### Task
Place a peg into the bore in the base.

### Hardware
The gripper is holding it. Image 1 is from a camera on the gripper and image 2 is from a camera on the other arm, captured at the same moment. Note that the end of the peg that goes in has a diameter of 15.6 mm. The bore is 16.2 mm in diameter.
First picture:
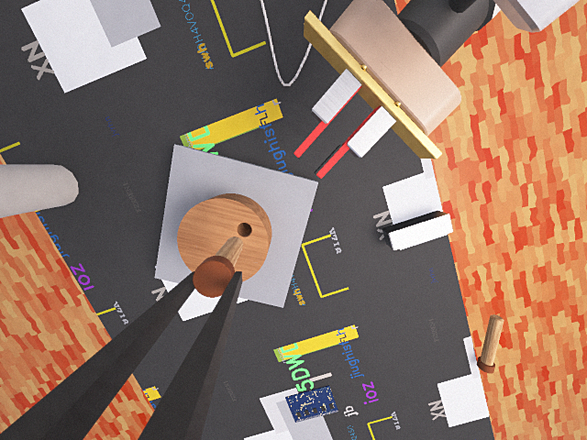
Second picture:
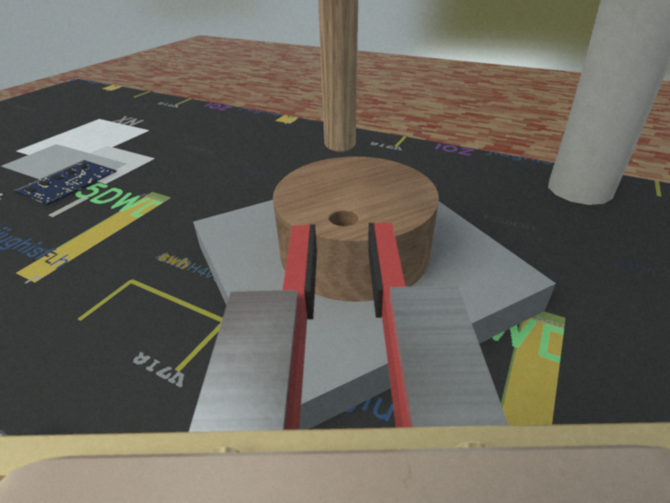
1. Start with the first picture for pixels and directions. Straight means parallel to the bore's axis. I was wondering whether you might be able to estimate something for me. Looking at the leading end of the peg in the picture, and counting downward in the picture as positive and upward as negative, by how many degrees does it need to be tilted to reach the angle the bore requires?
-7°
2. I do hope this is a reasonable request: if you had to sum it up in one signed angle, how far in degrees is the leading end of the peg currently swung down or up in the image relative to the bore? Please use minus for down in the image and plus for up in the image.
-7°
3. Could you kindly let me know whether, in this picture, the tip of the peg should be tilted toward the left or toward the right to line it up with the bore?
The tip should be tilted toward the right.
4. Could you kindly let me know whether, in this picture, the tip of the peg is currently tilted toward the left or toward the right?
The tip is tilted toward the left.
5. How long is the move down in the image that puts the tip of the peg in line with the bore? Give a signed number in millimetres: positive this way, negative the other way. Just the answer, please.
-2.1
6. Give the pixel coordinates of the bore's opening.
(244, 229)
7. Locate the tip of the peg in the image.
(234, 244)
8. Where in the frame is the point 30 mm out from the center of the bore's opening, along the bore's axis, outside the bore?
(237, 238)
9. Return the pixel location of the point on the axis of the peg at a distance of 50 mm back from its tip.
(225, 260)
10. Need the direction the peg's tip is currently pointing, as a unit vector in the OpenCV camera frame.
[-0.11, -0.10, 0.99]
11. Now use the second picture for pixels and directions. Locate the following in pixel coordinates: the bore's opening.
(343, 217)
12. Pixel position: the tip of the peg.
(340, 145)
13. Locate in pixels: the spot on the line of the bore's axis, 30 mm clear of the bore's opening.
(343, 168)
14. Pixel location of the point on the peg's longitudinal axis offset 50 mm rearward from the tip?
(338, 39)
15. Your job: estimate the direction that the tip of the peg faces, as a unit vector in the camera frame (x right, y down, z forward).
[0.02, 0.68, 0.73]
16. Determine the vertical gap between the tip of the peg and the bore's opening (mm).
41.8 mm
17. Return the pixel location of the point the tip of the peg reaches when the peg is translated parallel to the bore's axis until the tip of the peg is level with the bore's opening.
(341, 215)
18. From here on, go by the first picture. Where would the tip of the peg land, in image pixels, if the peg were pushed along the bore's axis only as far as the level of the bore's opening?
(244, 231)
